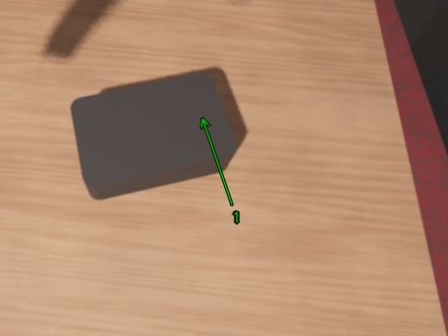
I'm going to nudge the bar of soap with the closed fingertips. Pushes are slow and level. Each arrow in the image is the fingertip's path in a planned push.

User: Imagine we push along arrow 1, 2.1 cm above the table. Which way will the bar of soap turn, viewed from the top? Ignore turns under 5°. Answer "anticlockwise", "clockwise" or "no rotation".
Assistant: anticlockwise
